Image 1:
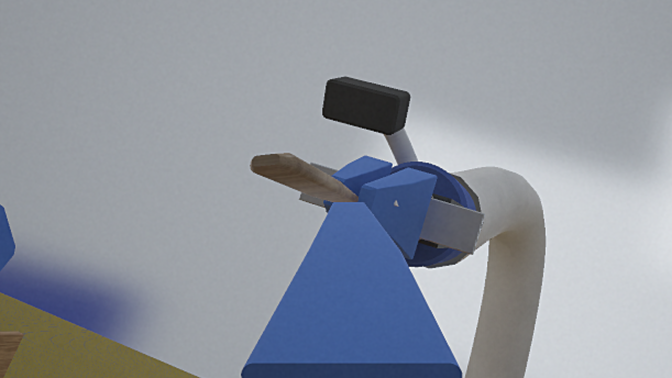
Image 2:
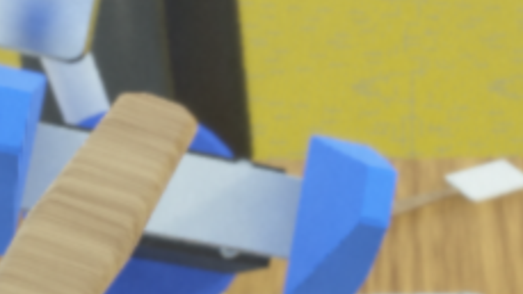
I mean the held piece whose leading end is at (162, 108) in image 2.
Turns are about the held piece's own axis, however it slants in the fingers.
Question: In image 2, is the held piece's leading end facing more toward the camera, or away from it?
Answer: Away
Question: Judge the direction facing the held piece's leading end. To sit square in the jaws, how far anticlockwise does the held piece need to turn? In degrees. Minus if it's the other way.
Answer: -22
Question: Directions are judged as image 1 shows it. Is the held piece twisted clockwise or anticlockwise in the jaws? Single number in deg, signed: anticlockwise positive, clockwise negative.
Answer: +22
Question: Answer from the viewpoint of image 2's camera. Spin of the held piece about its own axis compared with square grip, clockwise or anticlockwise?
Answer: Clockwise
